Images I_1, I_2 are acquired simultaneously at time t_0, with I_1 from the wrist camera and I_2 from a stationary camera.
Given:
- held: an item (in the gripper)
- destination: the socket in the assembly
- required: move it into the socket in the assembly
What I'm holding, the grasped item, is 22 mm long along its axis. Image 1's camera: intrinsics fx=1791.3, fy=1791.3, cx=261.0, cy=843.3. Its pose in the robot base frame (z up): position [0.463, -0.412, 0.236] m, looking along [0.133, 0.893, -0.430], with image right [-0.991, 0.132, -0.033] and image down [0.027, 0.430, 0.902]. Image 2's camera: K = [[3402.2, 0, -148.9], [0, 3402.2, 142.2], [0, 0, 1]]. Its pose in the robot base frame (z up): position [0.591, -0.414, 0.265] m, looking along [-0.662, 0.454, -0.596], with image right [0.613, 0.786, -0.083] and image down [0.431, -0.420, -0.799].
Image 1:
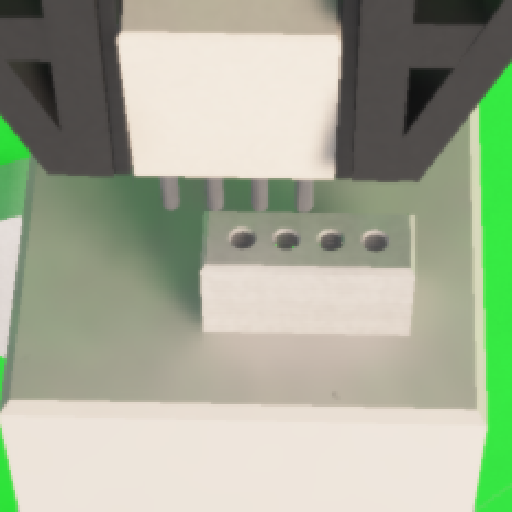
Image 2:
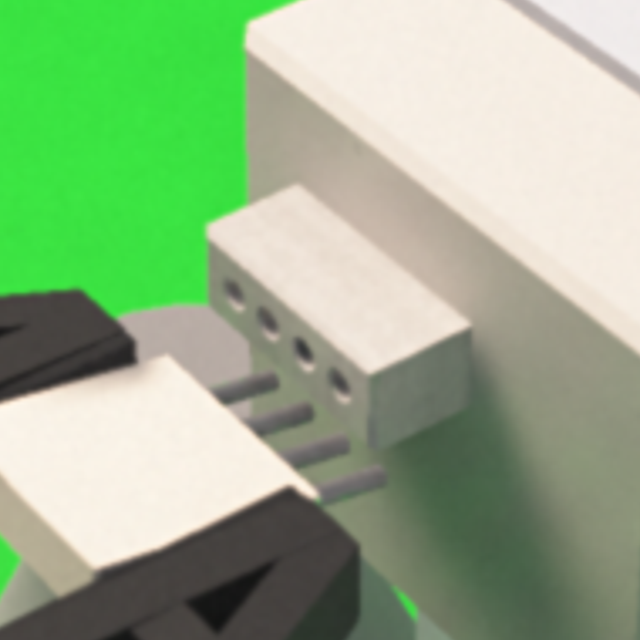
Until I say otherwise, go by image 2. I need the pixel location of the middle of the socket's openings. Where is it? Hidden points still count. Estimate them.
(285, 338)
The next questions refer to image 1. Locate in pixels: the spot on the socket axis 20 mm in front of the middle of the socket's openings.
(313, 26)
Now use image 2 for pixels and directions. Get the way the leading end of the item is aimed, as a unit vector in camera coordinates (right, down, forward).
[0.86, -0.21, 0.47]
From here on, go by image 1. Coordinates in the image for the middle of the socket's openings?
(308, 239)
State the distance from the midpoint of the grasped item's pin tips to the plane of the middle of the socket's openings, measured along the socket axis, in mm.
1
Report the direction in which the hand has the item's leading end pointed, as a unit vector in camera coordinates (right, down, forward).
[0.01, 0.26, 0.97]
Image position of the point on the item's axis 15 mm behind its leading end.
(232, 76)
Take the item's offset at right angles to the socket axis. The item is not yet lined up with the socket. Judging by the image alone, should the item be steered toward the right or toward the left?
Toward the right
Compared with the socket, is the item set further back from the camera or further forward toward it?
Further back
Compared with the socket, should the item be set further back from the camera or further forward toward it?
Further forward
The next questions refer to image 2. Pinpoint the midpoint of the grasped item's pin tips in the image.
(325, 427)
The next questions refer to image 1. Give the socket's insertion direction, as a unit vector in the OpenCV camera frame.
[0.01, 0.43, 0.90]
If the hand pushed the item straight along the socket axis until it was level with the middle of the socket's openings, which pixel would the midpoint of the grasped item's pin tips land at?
(237, 216)
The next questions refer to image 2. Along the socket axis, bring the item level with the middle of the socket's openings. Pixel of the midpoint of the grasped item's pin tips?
(343, 418)
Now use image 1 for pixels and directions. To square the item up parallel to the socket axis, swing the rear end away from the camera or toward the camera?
Away
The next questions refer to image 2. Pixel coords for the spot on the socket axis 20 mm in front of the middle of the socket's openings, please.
(5, 471)
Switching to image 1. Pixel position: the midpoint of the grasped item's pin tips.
(237, 203)
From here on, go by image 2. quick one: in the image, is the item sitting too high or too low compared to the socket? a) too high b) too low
b
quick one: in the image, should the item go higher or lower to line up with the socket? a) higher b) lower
a
